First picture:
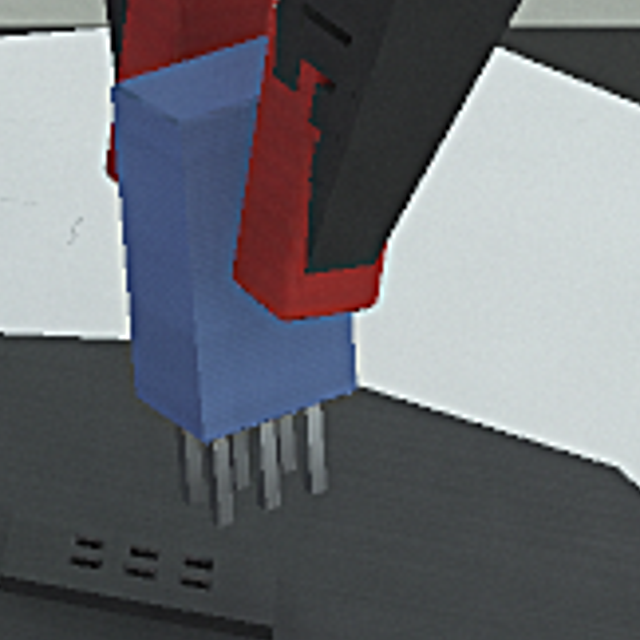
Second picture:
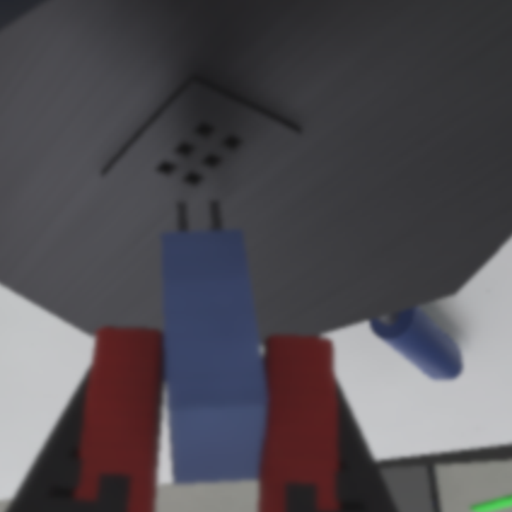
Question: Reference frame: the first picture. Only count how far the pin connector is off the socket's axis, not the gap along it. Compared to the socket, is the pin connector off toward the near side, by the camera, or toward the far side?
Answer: Toward the far side, 4.3 mm.
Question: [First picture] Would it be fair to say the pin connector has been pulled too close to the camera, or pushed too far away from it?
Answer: pushed
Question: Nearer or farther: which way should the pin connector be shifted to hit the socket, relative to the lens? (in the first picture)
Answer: Nearer
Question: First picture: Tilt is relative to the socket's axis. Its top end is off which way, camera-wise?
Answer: Toward the camera.
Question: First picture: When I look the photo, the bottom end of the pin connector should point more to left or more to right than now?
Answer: left
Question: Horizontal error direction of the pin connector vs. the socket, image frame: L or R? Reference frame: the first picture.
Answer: R
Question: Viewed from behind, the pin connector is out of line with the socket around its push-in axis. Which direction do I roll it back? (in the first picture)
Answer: Clockwise
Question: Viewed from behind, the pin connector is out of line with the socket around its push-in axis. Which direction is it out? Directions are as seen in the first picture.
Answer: Counterclockwise
